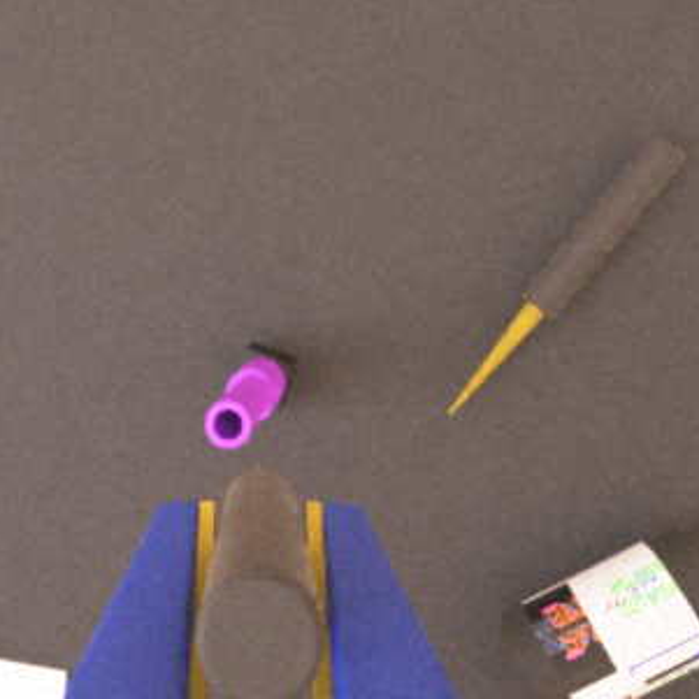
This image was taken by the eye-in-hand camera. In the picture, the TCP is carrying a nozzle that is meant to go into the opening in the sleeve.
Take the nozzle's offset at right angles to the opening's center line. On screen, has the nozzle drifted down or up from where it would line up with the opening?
Down
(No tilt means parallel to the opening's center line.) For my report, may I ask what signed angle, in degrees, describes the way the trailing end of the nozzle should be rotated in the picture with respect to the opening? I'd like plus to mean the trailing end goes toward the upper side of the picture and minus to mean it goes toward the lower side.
-6°
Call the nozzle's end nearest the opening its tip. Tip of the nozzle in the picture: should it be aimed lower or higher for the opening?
higher
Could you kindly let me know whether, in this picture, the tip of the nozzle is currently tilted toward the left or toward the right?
The tip is tilted toward the left.
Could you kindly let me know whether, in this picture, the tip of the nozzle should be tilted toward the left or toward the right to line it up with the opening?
The tip should be tilted toward the right.
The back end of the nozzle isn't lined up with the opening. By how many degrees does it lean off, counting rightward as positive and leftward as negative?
+6°
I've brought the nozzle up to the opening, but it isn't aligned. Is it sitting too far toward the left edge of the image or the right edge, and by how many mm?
The right edge, 10.0 mm
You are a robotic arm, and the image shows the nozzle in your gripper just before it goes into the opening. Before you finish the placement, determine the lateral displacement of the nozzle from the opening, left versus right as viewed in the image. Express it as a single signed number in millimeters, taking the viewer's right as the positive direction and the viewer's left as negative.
+10.0 mm
